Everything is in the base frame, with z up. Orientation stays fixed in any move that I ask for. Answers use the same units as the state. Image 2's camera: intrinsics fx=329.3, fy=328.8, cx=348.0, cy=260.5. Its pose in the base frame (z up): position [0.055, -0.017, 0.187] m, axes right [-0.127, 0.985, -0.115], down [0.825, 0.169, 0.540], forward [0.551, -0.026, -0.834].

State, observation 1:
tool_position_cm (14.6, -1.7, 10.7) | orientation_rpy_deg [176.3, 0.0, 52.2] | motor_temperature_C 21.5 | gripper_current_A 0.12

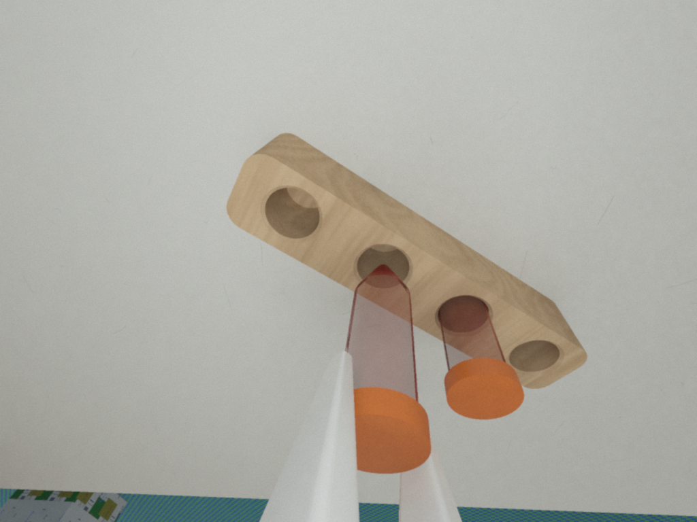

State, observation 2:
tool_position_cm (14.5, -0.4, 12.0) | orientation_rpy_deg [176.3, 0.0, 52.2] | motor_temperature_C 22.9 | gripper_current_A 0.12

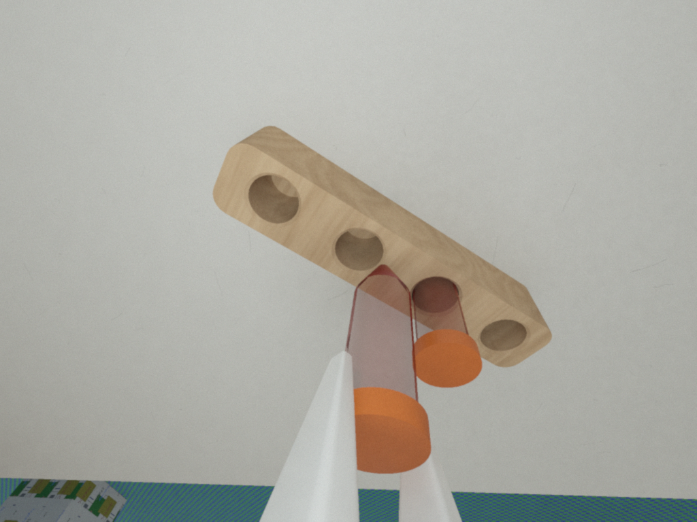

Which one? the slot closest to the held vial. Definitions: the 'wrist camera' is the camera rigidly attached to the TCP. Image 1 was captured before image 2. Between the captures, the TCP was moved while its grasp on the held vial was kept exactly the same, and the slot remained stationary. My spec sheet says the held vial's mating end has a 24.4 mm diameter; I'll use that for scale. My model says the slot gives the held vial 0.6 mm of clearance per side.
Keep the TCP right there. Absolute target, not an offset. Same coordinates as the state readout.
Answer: (14.5, -0.4, 12.0)
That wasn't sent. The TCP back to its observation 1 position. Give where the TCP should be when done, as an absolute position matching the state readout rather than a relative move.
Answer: (14.6, -1.7, 10.7)
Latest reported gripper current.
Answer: 0.12 A
